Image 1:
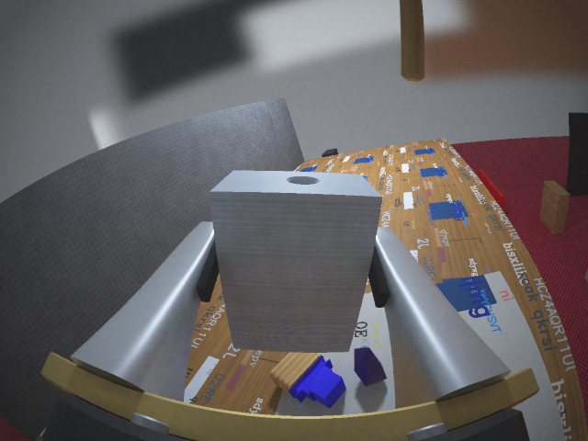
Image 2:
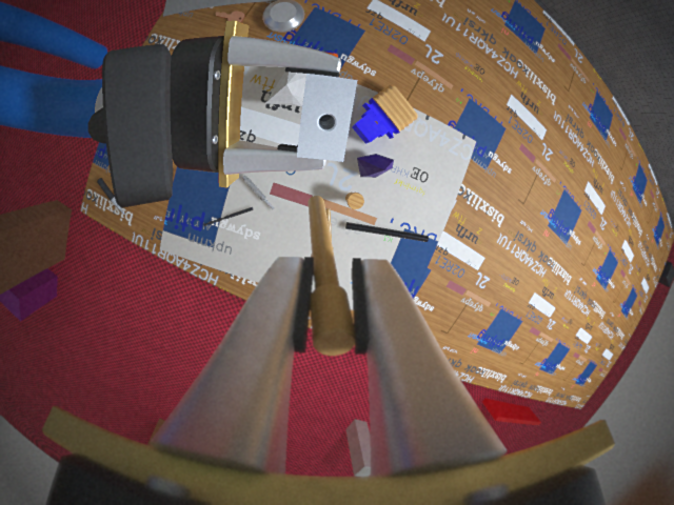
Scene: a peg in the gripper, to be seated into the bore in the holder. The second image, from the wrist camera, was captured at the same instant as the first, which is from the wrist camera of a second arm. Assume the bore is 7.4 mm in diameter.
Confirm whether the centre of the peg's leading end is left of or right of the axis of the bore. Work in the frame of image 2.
left

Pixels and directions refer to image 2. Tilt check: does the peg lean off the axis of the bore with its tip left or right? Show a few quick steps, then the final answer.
Tip at (316, 201)
50 mm back along its center line: (327, 288)
If it were straight, that would be at (320, 288)
The difference has a component of 6.4 px right
At about 4.04 px/mm, that's 6.4 / 4.04 = 1.6 mm
Its rear end leans asin(1.6 / 50) = 2° that way, so its tip points left
=> left

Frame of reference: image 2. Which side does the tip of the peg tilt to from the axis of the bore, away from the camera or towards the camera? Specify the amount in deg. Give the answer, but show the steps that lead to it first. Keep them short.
Tip at (316, 201)
50 mm back along its center line: (327, 288)
If it were straight, that would be at (320, 288)
The difference has a component of 1.1 px away from the camera
At about 2.98 px/mm, that's 1.1 / 2.98 = 0.4 mm
Its rear end leans asin(0.4 / 50) = 0° that way
=> 0°

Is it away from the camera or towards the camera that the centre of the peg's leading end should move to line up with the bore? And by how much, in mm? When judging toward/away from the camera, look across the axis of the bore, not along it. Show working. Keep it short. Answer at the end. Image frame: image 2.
Image 2: tip at (316, 201), bore at (326, 122)
Image 1: tip at (412, 79), bore at (302, 180)
Let g be the gap along the axis, d the offset away from image 2's camera, and s the offset to the right in image 2
s ≈ -8.8 mm
In image 2 it looks 28.0 mm out along the axis: 0.17 g + 0.97 d + 0.19 s = 28.0
In image 1 it looks 27.7 mm out along the axis: 0.97 g + 0.07 d + 0.24 s = 27.7
Solving: g = 28.9 mm, d = 25.5 mm
=> towards, 25.5 mm

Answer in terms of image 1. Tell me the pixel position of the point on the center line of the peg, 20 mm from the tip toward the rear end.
(411, 12)

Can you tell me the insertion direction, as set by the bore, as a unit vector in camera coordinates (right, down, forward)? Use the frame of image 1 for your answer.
[-0.03, 0.92, 0.40]

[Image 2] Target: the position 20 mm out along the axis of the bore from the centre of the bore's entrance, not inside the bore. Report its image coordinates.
(329, 130)

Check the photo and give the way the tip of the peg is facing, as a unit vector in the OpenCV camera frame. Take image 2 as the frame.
[-0.12, -0.58, 0.81]

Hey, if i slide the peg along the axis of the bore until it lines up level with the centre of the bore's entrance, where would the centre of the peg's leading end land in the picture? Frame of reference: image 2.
(314, 176)

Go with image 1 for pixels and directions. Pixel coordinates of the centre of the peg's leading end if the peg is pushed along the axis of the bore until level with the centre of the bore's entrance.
(402, 187)

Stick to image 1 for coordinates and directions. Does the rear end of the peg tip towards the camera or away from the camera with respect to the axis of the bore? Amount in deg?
away, 2°
